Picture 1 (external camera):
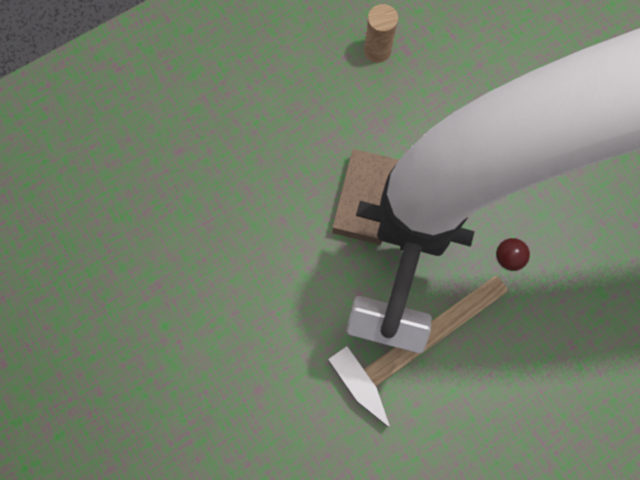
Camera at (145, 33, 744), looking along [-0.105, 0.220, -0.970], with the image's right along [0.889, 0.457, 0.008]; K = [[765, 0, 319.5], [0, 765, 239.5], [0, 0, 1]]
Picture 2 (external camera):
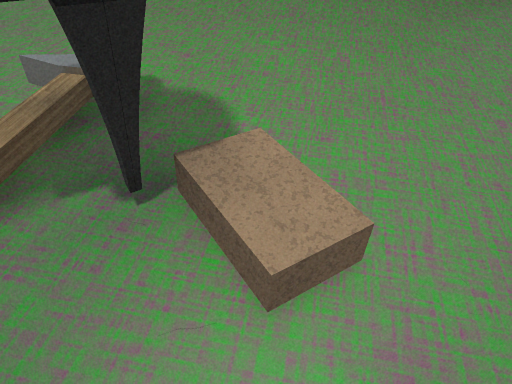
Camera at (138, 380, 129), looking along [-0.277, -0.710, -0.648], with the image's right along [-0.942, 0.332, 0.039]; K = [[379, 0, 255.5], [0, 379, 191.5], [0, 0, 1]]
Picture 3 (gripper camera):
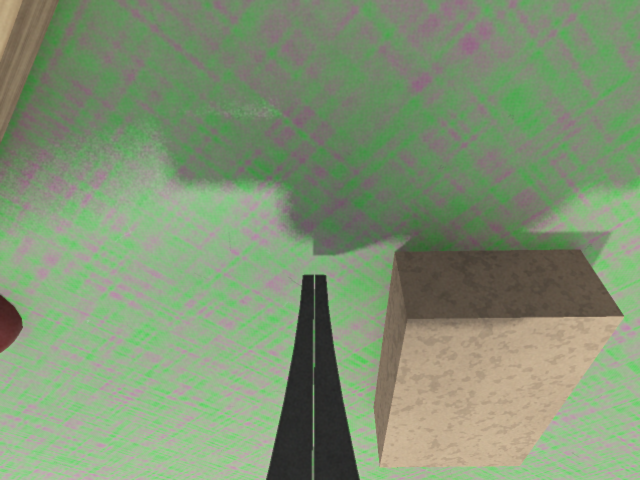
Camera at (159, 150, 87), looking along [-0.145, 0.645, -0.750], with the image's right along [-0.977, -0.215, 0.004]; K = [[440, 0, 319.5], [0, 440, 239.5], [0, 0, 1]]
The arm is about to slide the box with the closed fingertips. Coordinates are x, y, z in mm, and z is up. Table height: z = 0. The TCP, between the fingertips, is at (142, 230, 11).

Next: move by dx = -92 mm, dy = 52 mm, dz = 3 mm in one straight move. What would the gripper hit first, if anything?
The box

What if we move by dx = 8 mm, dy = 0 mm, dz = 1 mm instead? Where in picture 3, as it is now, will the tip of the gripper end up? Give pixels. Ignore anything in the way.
(281, 279)

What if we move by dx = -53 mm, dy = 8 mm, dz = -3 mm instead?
(488, 321)
